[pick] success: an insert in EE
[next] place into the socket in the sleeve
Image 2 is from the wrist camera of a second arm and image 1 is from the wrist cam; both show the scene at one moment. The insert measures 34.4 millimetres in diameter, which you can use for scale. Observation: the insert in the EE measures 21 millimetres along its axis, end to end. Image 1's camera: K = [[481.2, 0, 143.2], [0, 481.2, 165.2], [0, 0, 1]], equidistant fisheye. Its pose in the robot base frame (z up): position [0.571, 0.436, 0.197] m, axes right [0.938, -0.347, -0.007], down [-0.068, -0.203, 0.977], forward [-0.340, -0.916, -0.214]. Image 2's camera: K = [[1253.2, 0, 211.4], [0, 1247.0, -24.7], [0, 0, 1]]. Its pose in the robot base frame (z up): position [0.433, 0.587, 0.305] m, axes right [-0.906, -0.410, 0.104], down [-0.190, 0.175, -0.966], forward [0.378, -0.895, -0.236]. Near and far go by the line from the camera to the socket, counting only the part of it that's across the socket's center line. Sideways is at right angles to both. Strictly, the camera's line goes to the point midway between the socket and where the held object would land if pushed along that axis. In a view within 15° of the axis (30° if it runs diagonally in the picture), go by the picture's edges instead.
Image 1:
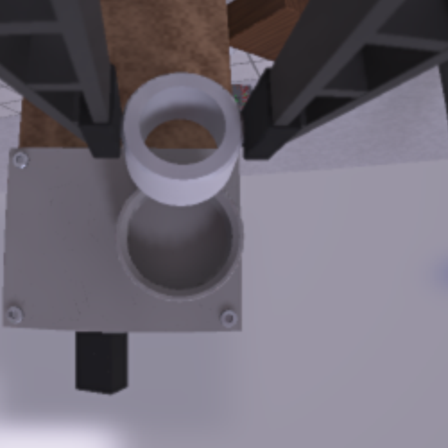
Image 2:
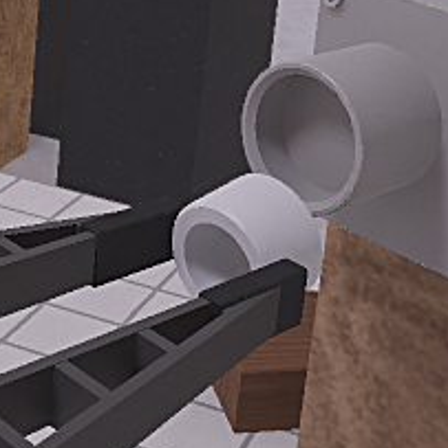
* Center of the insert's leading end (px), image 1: x=180, y=153
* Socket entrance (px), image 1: x=180, y=236
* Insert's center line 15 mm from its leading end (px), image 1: x=181, y=133
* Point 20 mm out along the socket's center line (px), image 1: x=185, y=231
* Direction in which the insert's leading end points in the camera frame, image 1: [0.04, 0.35, 0.93]
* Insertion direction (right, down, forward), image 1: [0.00, 0.21, 0.98]
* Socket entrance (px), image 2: x=298, y=139
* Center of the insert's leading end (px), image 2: x=271, y=234
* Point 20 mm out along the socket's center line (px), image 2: x=247, y=154
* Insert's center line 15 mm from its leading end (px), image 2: x=233, y=257
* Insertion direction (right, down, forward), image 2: [0.70, -0.10, 0.71]
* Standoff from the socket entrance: 0.69 cm
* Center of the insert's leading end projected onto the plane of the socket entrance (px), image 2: x=288, y=228
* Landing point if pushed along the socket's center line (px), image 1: x=178, y=158
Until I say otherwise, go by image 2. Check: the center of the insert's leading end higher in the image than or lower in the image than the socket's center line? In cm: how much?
2.12 cm lower
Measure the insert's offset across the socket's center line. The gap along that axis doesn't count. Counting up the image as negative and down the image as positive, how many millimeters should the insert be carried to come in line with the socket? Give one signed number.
-21.2 mm
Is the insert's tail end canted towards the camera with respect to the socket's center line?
No
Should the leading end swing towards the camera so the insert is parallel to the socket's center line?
No
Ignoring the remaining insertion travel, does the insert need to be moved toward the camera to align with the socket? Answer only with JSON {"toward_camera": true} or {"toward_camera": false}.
{"toward_camera": true}
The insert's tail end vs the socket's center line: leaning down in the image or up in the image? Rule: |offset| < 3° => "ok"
Down
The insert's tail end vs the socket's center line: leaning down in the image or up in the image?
Down
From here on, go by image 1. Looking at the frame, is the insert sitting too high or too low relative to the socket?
Too high
